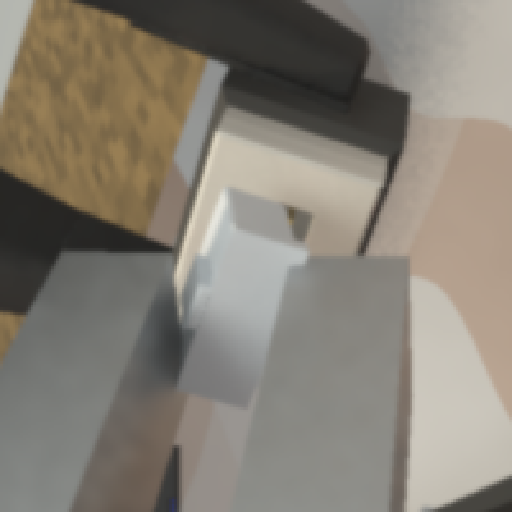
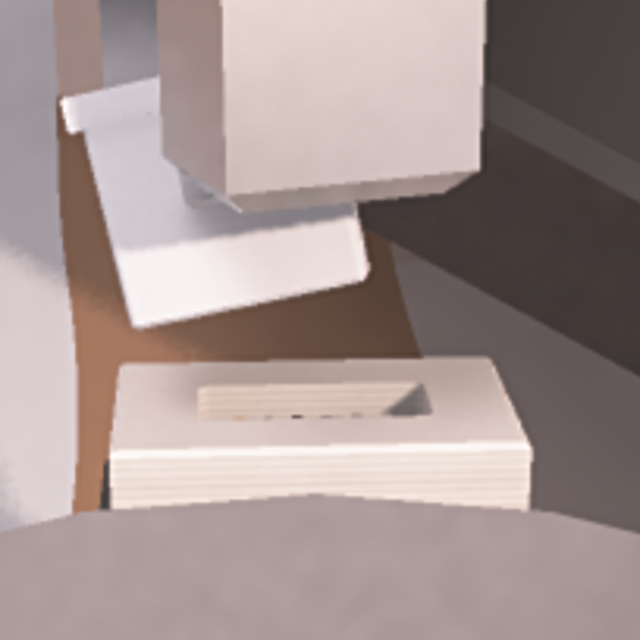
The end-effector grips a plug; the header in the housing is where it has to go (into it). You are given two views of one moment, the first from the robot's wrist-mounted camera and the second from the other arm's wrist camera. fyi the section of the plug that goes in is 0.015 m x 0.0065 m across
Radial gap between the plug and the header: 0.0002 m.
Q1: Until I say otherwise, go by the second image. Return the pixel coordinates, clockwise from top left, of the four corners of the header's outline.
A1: (197, 386), (422, 381), (434, 415), (197, 420)
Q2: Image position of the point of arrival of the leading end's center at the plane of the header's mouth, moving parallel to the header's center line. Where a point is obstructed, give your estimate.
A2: (254, 420)
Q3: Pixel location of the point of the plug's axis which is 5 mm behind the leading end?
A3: (234, 221)
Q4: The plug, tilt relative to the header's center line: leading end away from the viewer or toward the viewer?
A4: toward
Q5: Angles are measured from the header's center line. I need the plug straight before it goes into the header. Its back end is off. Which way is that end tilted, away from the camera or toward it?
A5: Away from the camera.
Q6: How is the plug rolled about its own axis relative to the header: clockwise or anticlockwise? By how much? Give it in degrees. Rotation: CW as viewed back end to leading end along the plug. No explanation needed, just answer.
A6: clockwise, 4.4 deg
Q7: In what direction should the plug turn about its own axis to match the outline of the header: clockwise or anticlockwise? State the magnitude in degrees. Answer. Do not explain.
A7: anticlockwise, 4.4 deg
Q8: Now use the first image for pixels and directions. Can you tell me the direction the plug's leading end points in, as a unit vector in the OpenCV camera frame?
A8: [-0.24, -0.28, 0.93]
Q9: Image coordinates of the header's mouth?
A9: (265, 264)
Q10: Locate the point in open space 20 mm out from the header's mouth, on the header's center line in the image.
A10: (235, 372)
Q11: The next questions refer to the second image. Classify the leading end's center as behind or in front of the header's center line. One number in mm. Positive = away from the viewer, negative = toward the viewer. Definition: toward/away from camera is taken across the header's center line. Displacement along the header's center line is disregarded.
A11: -3.8
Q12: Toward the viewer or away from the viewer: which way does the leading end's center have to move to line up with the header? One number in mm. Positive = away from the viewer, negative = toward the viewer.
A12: 3.8
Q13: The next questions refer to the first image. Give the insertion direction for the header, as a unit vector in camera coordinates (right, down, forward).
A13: [0.00, -0.41, 0.91]
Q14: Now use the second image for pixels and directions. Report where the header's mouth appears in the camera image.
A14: (313, 400)
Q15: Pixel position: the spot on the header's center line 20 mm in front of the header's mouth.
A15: (312, 95)
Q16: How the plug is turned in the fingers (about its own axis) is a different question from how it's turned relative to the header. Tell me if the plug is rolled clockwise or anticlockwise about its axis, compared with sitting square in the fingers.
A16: clockwise
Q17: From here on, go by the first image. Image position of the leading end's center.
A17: (229, 261)
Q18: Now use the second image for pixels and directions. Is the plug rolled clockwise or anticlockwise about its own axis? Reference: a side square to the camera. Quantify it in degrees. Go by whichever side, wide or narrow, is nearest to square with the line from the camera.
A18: clockwise, 5.3 deg
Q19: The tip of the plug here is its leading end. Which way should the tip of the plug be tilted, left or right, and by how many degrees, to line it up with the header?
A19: Left, 12.1 degrees
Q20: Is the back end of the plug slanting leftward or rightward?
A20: It slants leftward.
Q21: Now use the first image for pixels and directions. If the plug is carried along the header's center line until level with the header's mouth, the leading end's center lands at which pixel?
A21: (242, 223)
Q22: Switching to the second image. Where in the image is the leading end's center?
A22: (252, 299)
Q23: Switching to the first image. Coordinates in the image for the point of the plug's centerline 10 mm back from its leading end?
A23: (237, 302)
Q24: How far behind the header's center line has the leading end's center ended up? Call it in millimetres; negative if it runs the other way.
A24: -4.0
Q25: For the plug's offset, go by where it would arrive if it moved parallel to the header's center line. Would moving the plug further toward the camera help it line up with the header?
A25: No
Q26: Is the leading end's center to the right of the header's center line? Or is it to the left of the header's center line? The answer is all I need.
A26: left
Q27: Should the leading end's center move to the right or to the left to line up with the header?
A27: right
